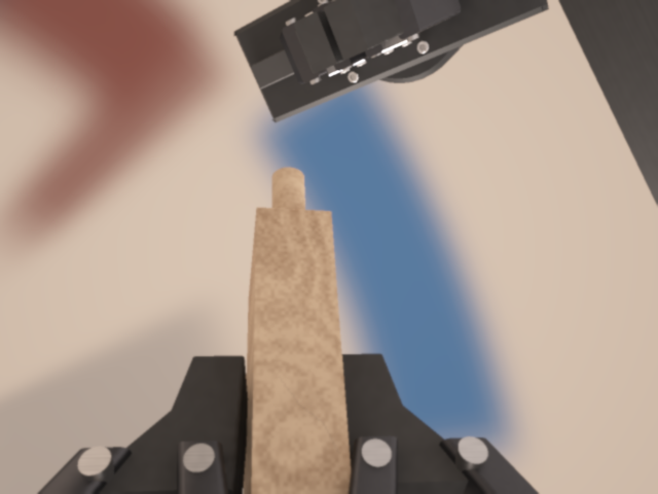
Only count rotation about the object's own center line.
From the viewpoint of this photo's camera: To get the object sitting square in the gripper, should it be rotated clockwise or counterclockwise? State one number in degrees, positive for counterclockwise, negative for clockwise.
6
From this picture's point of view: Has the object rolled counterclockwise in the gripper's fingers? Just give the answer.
No
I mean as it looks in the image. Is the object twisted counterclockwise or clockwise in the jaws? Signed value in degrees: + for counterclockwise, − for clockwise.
-6
